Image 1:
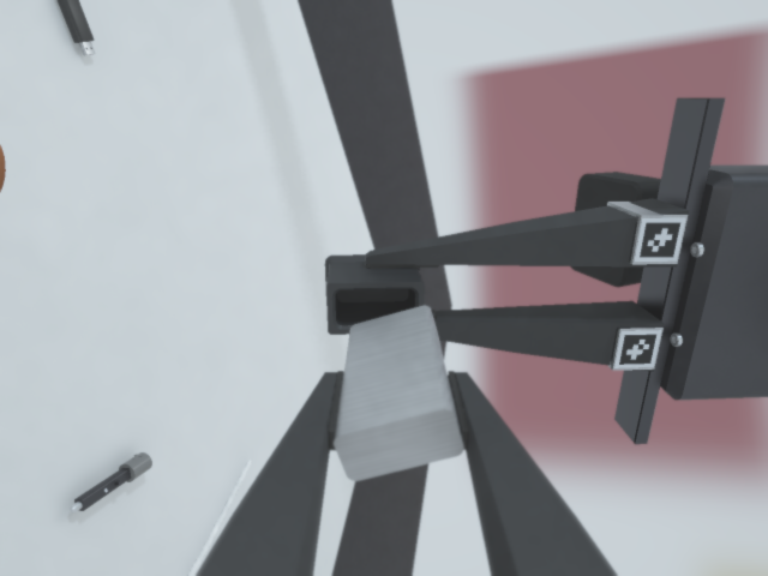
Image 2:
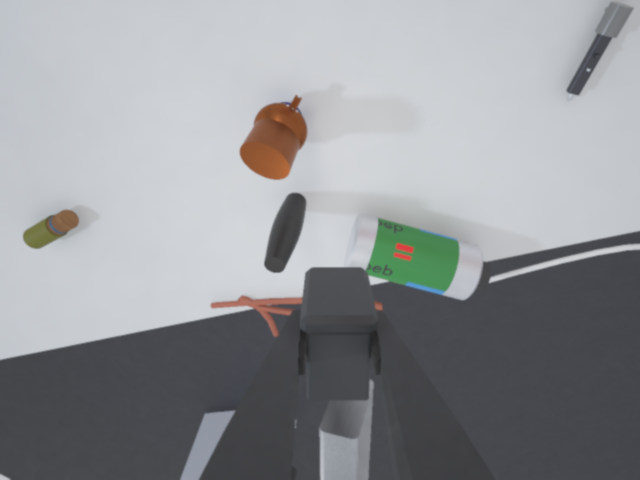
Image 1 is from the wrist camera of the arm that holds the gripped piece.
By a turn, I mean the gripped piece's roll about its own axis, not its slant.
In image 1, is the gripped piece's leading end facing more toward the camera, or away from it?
away

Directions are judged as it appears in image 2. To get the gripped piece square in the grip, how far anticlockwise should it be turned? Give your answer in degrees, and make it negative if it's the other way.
17

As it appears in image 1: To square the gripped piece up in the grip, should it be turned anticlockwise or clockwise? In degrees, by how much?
17 deg clockwise

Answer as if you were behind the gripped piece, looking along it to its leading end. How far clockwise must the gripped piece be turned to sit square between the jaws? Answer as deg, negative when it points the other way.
17

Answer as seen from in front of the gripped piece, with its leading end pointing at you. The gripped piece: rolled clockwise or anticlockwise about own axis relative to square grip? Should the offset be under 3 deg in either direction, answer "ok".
clockwise
